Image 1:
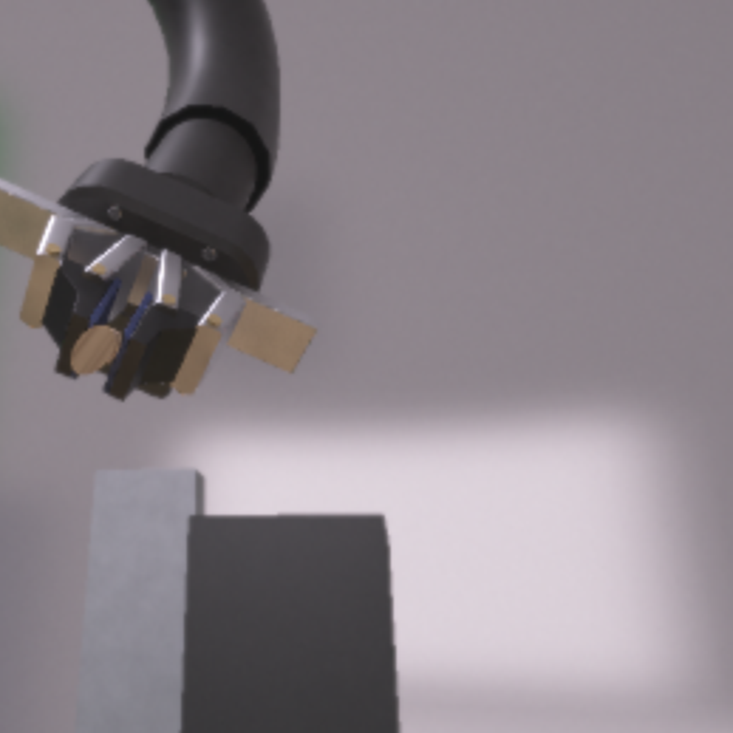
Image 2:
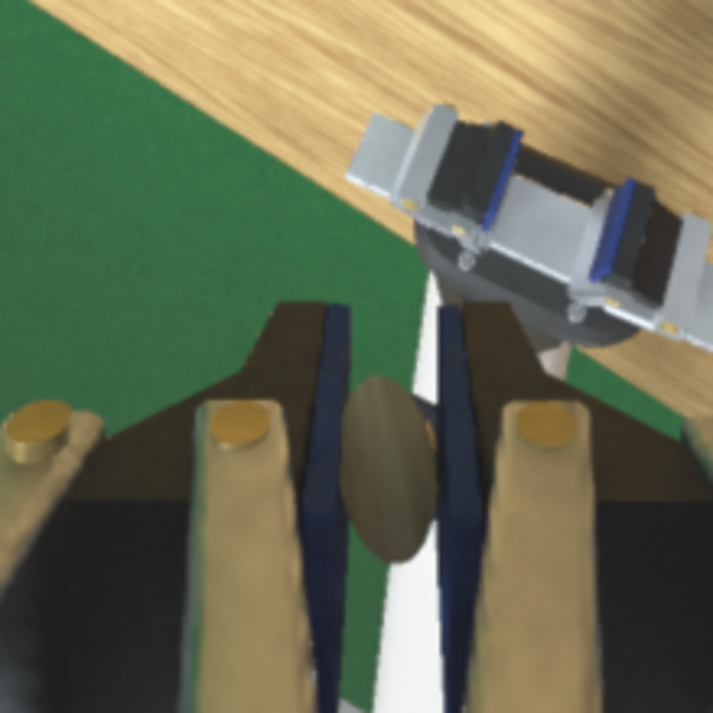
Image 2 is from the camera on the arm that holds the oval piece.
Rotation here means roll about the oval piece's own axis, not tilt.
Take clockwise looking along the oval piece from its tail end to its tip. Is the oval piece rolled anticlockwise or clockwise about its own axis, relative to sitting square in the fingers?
Anticlockwise
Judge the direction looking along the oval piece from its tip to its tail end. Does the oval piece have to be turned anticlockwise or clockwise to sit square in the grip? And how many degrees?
Anticlockwise, 12°
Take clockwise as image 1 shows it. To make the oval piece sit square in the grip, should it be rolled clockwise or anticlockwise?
Anticlockwise
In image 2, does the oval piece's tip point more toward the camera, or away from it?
Away
